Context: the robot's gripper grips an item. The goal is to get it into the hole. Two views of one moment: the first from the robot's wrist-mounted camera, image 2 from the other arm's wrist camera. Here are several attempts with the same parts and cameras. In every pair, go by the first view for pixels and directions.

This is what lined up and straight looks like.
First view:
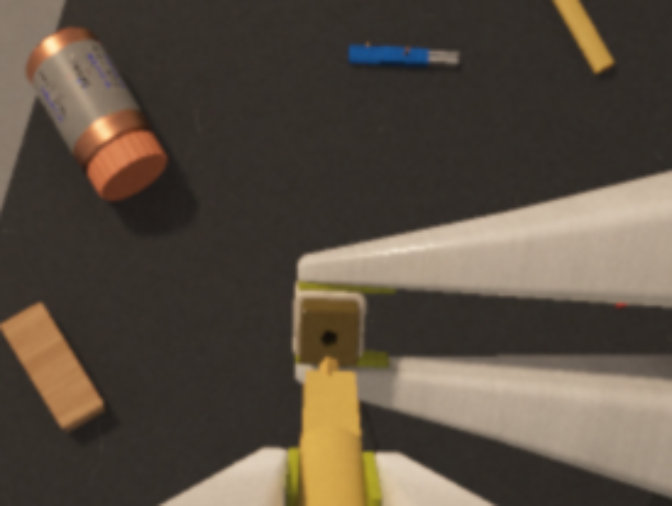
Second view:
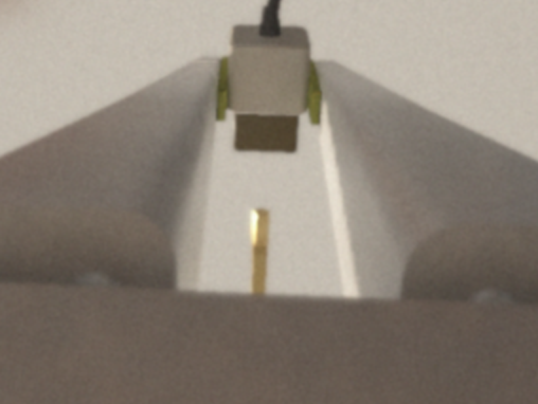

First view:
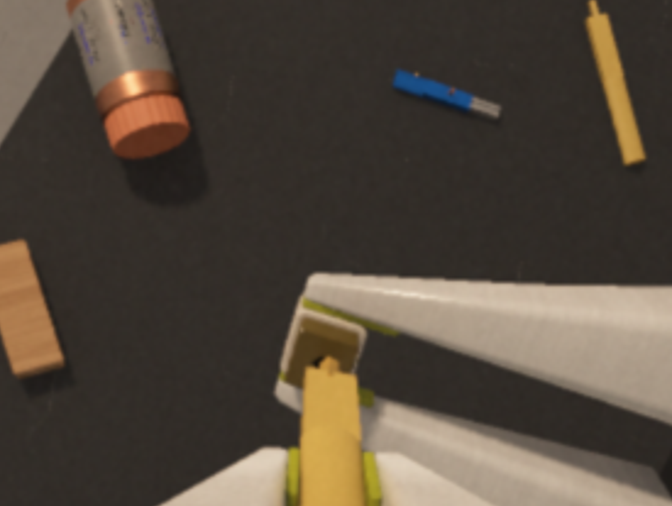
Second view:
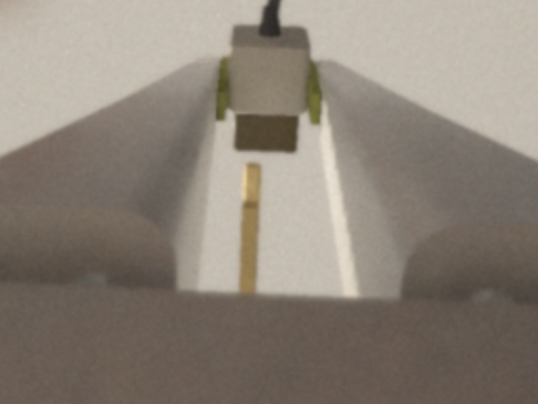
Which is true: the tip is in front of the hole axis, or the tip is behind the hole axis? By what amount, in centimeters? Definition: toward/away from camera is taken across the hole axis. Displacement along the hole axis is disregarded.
0.22 cm in front

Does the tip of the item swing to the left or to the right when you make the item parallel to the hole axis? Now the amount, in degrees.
2.6° right

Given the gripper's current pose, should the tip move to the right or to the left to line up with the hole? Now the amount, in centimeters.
0.19 cm left

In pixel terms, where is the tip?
[329, 365]

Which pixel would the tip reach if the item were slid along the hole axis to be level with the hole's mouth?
[330, 357]

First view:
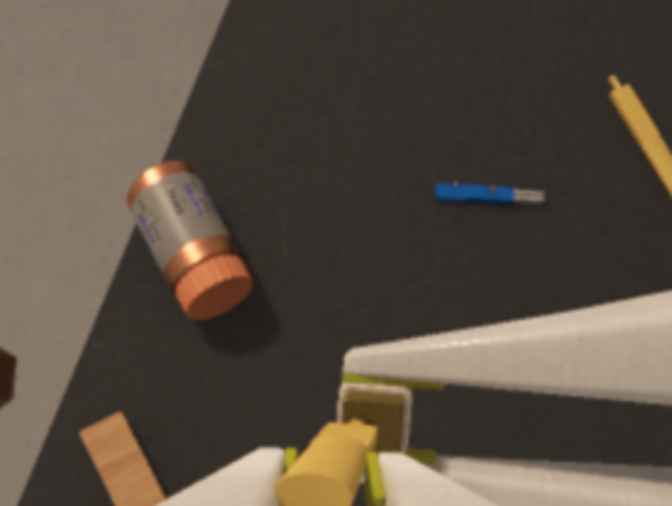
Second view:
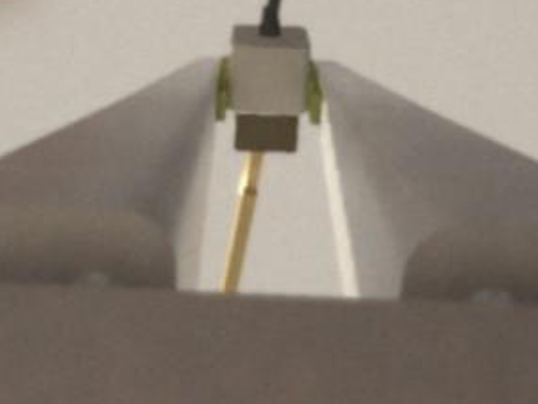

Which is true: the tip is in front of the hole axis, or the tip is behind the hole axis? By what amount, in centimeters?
0.09 cm in front

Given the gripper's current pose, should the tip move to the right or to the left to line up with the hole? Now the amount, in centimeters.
0.35 cm right

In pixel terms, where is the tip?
[355, 427]

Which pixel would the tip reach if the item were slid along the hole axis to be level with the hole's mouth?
[357, 422]
